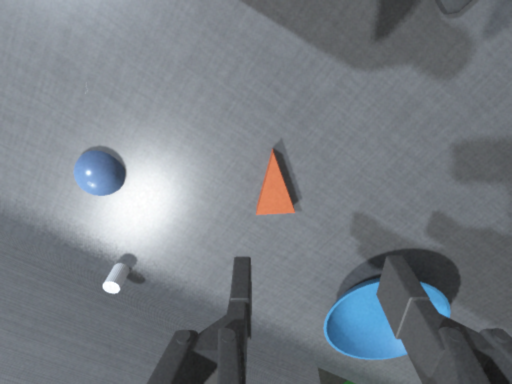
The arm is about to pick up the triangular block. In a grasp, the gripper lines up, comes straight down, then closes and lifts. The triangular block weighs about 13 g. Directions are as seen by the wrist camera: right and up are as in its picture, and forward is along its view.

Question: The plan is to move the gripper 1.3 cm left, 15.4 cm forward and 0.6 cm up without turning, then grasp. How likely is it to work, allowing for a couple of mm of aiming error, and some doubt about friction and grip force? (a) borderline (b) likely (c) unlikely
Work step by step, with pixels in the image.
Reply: Open fingertips: (241, 225) and (301, 225)
Their height above the table: 0.5 cm
Way in: clear.
Between the pads: nothing. They close 0.7 cm to the side of it.
Answer: c

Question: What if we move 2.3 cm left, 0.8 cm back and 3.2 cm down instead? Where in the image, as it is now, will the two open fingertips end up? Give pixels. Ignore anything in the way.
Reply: (199, 353) and (336, 352)

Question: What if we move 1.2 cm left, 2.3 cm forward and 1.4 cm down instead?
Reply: (231, 289) and (341, 288)

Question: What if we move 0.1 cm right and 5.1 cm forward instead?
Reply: (254, 253) and (348, 253)
